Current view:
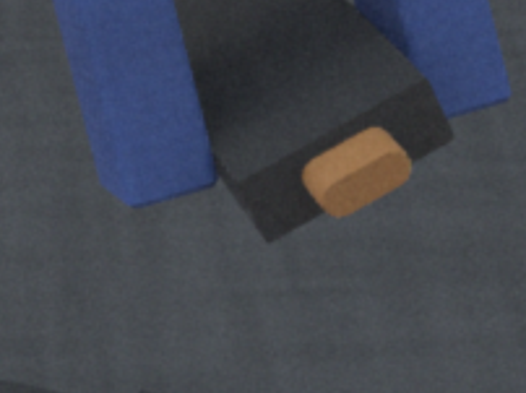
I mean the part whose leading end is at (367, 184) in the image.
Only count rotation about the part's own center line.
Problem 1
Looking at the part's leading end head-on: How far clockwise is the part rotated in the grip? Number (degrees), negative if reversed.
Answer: -14
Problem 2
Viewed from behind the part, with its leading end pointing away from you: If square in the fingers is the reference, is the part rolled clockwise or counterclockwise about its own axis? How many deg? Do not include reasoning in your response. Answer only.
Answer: clockwise, 14°
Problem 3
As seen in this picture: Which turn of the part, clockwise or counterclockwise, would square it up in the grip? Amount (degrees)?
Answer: clockwise, 14°
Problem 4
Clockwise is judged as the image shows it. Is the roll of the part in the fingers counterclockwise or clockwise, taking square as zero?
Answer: counterclockwise
